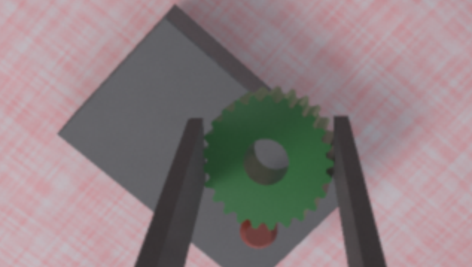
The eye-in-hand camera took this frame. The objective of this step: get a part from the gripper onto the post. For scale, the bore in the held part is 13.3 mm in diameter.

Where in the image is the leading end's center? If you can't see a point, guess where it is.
(275, 148)

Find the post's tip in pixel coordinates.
(258, 234)

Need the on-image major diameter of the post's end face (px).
26 px

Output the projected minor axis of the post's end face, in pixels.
23 px

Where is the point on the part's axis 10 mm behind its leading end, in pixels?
(270, 155)

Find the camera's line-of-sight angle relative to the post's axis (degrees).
32°

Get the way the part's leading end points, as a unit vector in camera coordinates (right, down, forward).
[0.14, -0.01, 0.99]

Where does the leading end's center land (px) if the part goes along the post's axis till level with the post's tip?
(275, 138)

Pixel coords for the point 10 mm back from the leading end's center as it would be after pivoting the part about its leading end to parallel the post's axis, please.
(275, 162)

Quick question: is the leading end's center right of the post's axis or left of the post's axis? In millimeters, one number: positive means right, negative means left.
4.1

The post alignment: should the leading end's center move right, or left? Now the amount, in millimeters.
left, 4.1 mm

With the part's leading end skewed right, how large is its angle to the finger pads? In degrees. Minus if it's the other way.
8

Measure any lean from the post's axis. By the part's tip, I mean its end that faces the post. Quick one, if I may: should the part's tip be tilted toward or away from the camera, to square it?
Toward

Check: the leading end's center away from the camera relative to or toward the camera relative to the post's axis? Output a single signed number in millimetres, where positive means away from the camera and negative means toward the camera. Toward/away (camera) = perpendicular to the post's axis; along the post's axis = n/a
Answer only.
-34.8

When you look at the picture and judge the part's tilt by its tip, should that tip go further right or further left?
The tip should go further left.
